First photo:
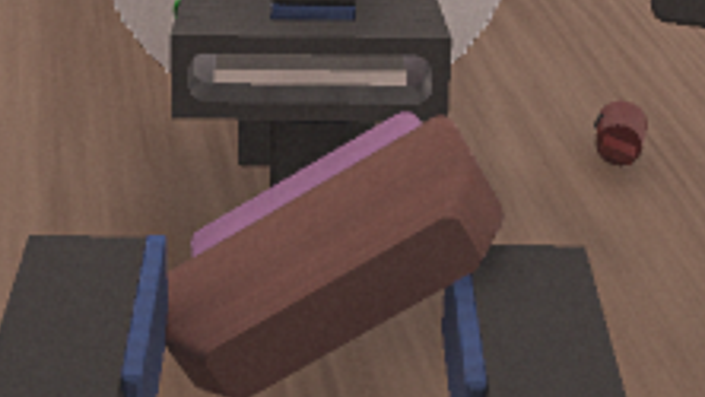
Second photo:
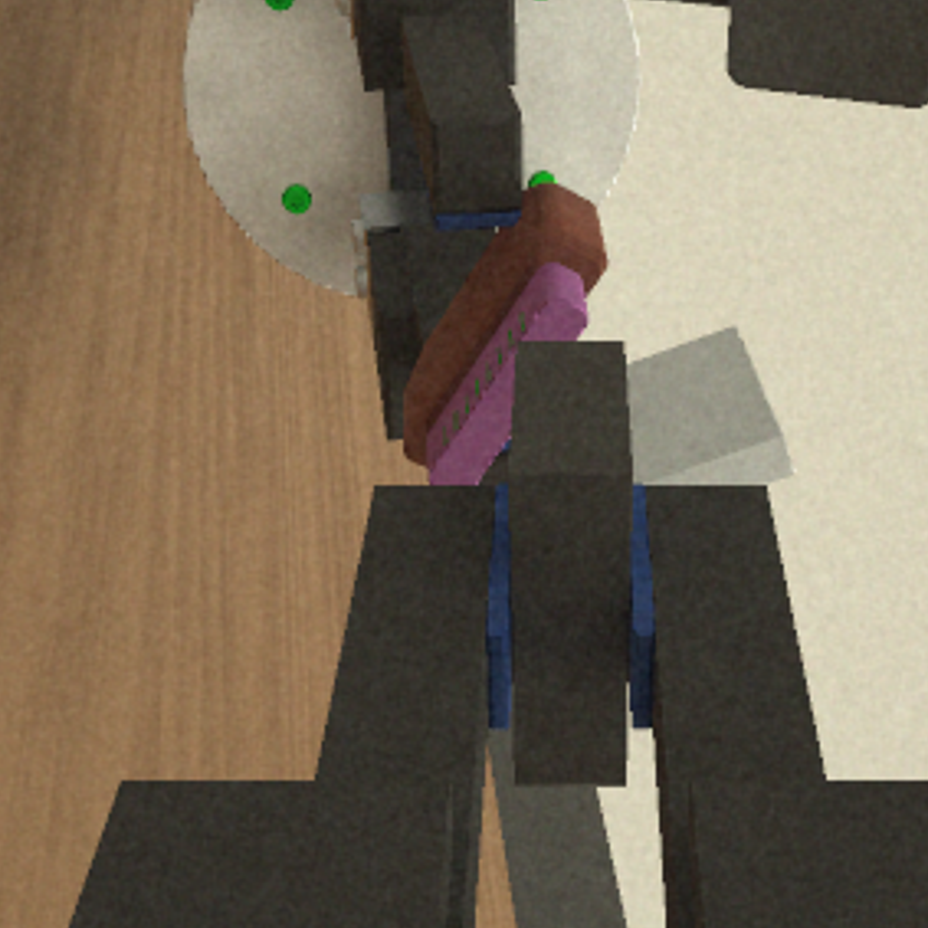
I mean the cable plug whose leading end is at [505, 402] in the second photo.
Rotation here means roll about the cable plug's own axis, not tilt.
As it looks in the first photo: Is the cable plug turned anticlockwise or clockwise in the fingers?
Anticlockwise

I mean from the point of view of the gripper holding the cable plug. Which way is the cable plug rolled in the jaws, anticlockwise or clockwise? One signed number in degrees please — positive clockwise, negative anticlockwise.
-31.3

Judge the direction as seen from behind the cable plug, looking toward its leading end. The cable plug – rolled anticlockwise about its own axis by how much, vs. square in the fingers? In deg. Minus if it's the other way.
+31.3

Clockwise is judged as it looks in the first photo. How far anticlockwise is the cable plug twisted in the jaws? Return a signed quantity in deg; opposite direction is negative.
+31.3
